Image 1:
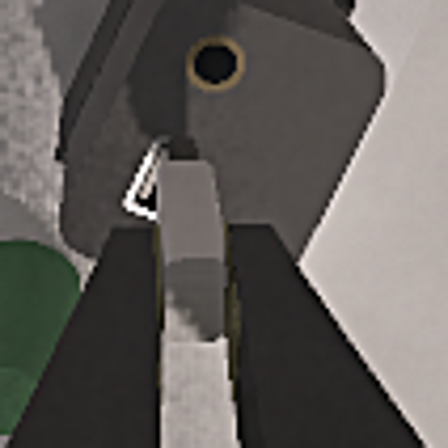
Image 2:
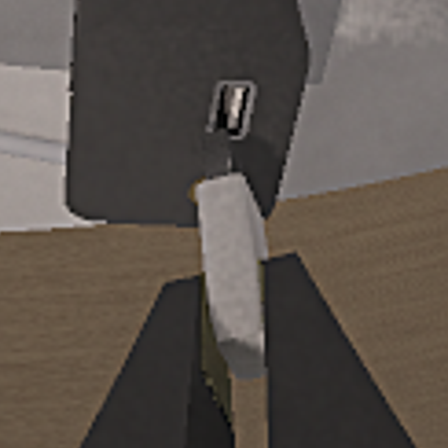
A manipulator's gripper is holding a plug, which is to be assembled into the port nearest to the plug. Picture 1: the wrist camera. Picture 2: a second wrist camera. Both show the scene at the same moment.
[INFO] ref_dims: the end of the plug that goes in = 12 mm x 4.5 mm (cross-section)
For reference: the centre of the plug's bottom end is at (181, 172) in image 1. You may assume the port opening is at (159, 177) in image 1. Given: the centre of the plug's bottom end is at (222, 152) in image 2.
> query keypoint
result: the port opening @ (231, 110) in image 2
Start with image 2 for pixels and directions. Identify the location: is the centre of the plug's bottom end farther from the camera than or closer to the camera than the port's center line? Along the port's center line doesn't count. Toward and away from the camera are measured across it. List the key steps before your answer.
Image 2: tip at (222, 152), port at (231, 110)
Image 1: tip at (181, 172), port at (159, 177)
Let g be the gap along the axis, d the offset away from image 2's camera, and s the offset to the right in image 2
s ≈ -2.3 mm
In image 2 it looks 7.3 mm out along the axis: 0.69 g + 0.73 d + 0.01 s = 7.3
In image 1 it looks -0.6 mm out along the axis: 0.38 g - 0.89 d - 0.25 s = -0.6
Solving: g = 6.3 mm, d = 4.0 mm
Answer: Farther

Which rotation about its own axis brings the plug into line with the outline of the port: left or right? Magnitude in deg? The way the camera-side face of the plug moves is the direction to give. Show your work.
Across its tip, its midline runs from (210, 155) to (235, 149)
Matched to the port, that would run from (209, 152) to (235, 152)
So it's rolled about 23° left
Answer: Right, 23°

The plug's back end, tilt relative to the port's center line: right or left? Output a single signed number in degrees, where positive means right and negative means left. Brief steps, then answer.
Tip at (222, 152)
30 mm back along its center line: (241, 285)
If it were straight, that would be at (238, 286)
The difference has a component of 2.8 px right
At about 6.76 px/mm, that's 2.8 / 6.76 = 0.4 mm
Its back end leans asin(0.4 / 30) = 1° that way, so its tip points left
Answer: 1
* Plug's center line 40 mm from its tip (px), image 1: (193, 287)
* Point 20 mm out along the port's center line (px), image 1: (164, 227)
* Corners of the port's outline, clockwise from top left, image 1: (161, 141), (189, 151), (158, 213), (130, 203)
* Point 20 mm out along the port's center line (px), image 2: (241, 192)
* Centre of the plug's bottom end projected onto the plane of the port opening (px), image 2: (219, 128)
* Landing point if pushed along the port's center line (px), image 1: (179, 158)

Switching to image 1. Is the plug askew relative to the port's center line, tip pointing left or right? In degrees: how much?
Right, 1°

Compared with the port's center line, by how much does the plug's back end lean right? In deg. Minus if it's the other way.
-1
